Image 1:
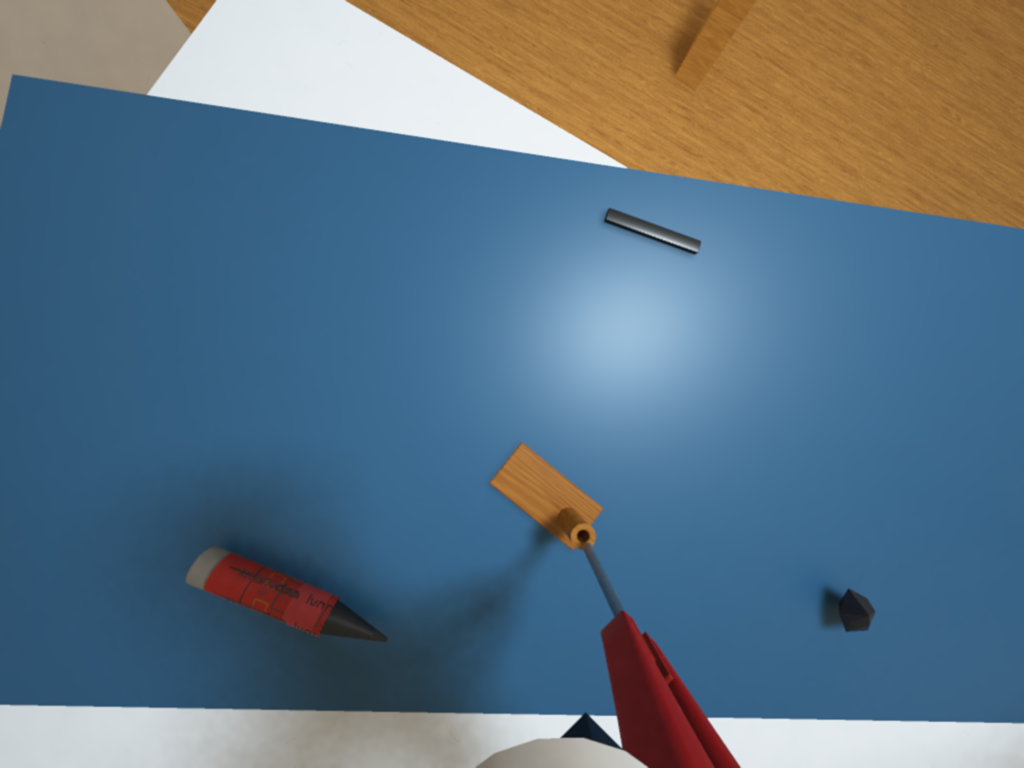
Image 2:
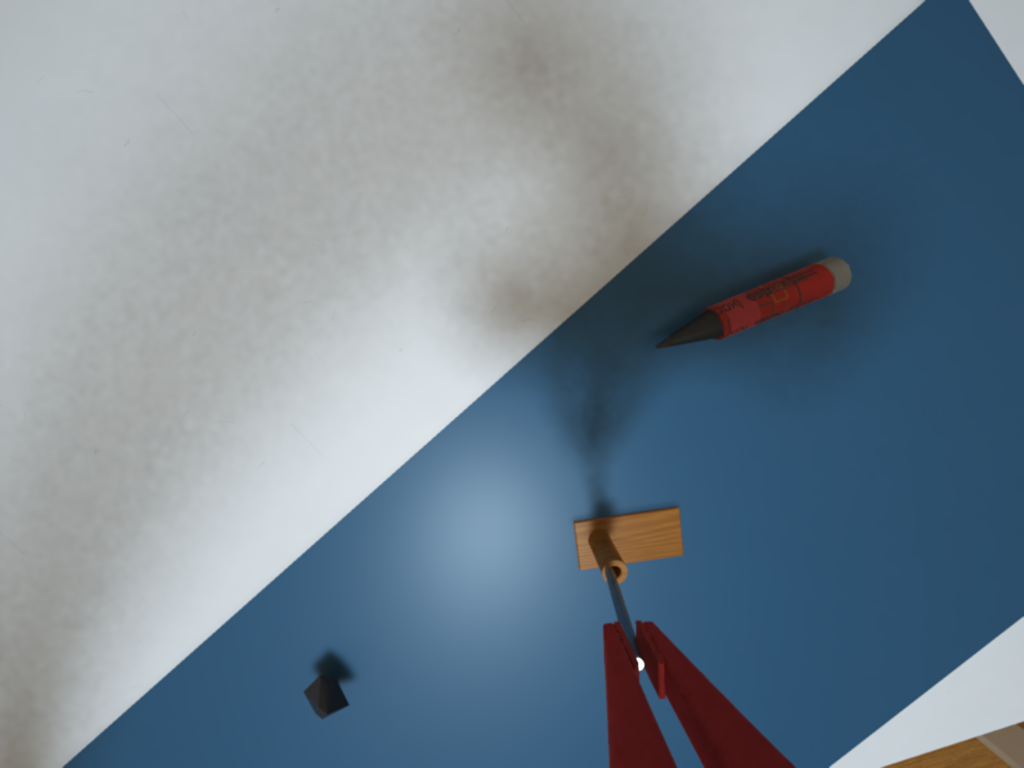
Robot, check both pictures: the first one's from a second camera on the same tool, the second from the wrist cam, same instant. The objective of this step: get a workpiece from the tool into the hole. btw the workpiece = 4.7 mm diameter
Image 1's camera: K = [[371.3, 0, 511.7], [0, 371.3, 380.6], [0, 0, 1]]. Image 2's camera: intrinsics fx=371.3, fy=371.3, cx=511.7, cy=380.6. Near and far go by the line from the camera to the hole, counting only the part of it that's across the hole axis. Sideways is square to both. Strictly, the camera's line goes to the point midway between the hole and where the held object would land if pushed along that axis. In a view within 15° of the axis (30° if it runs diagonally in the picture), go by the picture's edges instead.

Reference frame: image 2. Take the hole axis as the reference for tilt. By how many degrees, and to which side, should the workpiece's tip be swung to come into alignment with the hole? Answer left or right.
4 degrees, left
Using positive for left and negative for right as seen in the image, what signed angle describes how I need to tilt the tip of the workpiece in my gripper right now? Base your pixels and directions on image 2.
4°
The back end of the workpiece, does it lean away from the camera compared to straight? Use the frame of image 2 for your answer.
No
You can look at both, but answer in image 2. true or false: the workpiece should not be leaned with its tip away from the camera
true
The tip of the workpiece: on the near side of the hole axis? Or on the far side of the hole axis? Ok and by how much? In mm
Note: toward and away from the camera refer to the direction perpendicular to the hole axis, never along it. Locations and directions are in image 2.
3.2 mm to the near side
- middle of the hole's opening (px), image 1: (583, 536)
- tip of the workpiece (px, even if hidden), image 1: (586, 546)
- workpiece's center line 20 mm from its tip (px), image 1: (599, 572)
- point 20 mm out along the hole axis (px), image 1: (596, 552)
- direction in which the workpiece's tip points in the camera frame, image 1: [-0.08, -0.14, 0.99]
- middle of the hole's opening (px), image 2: (615, 572)
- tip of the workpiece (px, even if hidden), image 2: (609, 571)
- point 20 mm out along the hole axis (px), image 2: (628, 600)
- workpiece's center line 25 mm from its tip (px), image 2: (617, 598)
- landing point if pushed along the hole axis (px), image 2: (608, 569)
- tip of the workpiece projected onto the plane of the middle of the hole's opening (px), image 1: (585, 544)
